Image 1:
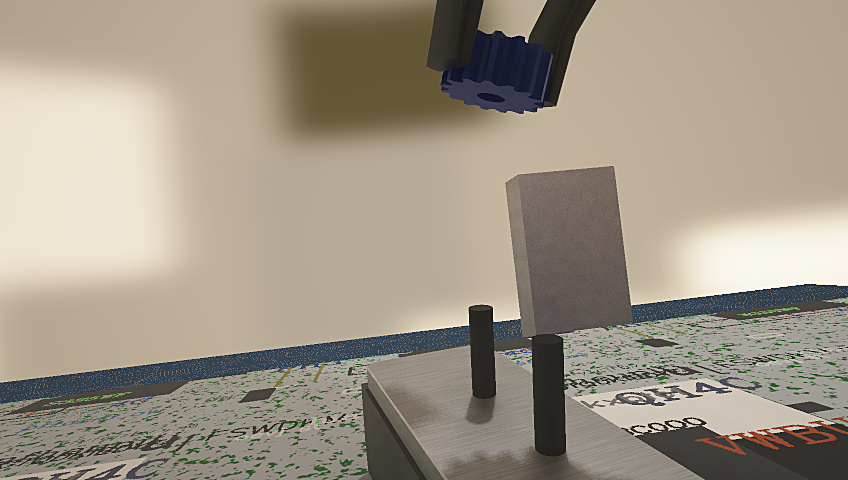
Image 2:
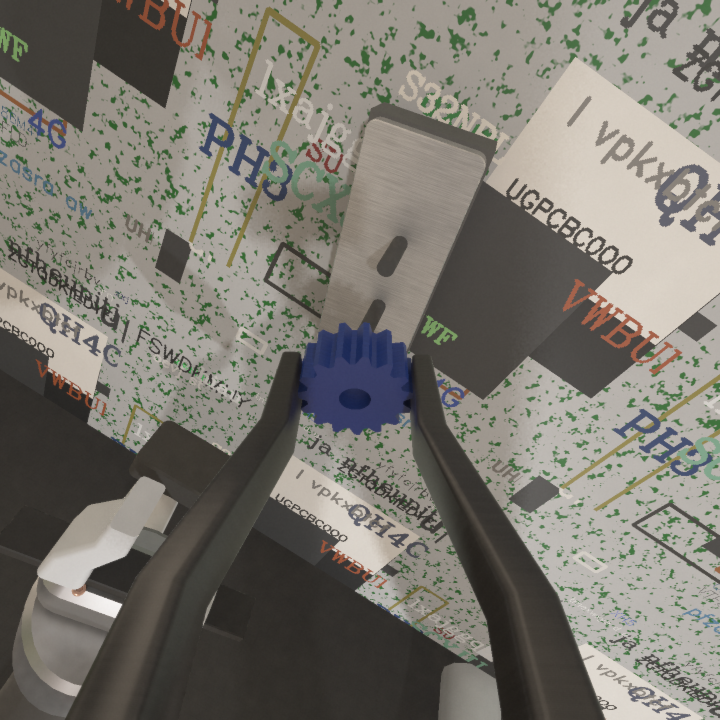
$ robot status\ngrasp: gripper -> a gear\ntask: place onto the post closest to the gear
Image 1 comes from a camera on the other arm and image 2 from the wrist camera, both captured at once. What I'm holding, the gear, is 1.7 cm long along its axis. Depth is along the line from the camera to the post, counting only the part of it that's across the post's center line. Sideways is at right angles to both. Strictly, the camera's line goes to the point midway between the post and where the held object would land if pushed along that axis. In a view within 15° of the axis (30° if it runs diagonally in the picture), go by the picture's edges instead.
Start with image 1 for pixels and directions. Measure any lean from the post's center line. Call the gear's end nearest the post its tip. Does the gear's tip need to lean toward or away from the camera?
It needs to lean away from the camera.
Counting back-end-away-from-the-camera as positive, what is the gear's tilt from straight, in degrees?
5.2 degrees
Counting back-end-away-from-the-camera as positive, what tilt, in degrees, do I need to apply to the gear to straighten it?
-5.2 degrees
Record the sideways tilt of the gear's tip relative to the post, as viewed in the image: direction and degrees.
Left, 15.0°
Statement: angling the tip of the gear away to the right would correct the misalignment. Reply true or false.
true
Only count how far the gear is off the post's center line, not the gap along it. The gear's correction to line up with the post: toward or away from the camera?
Toward
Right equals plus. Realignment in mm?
-7.4 mm
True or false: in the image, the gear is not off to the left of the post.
True
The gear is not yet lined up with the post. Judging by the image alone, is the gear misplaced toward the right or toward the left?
Toward the right
